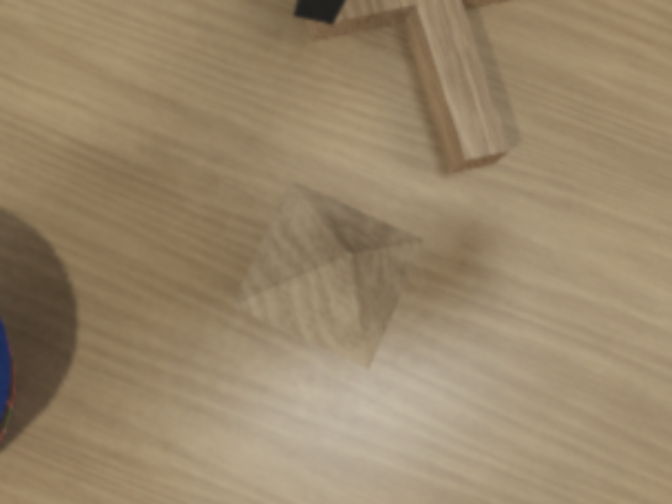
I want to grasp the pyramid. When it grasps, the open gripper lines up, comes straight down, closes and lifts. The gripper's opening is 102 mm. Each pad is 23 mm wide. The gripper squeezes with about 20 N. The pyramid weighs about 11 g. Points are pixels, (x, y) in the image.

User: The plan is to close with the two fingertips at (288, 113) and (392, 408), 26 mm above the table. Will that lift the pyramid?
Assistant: No
